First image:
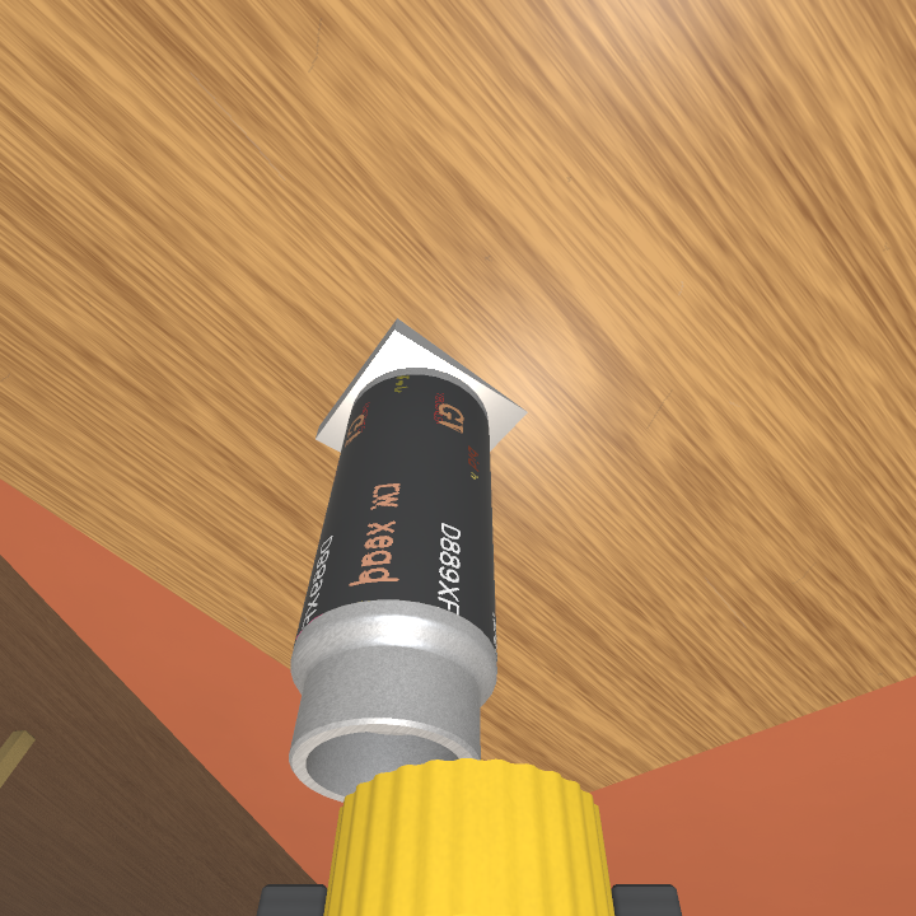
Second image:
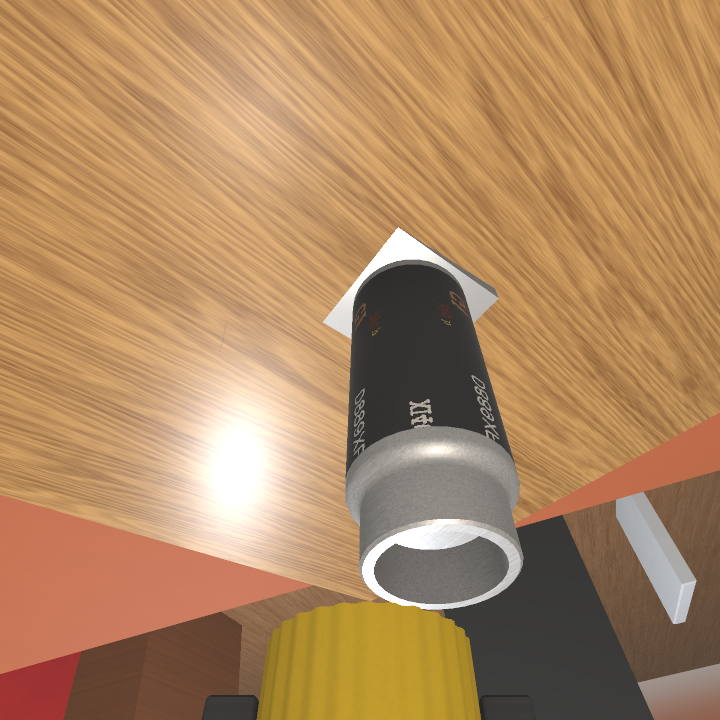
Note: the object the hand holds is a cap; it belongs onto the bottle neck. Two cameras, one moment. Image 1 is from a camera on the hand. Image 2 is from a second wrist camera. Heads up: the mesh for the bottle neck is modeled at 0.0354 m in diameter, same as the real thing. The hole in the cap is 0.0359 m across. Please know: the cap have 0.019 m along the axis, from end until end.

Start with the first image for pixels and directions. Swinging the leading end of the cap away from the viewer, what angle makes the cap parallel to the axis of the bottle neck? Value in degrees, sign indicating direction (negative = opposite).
-1
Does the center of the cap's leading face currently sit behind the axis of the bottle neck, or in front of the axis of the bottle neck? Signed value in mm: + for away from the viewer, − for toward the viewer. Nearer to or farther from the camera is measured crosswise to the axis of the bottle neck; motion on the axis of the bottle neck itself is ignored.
-10.1
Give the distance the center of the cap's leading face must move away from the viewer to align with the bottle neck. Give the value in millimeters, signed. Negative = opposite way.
10.1
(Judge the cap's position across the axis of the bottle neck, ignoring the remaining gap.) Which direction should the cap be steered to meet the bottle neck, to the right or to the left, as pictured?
It should be steered to the left.
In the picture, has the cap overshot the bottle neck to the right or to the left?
It has overshot to the right.
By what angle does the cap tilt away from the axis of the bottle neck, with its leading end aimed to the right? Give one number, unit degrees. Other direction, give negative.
0
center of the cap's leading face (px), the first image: [469, 821]
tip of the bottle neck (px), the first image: [385, 770]
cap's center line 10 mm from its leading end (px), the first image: [469, 892]
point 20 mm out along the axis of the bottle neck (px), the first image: [372, 895]
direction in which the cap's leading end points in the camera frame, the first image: [0.00, -0.63, 0.78]
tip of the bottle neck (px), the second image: [440, 570]
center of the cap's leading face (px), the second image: [368, 649]
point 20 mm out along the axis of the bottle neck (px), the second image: [453, 672]
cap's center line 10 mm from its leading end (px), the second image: [368, 705]
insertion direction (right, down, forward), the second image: [0.00, -0.61, 0.79]
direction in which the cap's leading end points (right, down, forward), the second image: [0.00, -0.63, 0.78]
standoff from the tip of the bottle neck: 12.2 mm
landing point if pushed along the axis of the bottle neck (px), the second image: [368, 592]
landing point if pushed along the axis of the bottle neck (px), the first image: [469, 746]
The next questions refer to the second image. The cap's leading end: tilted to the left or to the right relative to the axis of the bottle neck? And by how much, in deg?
0°
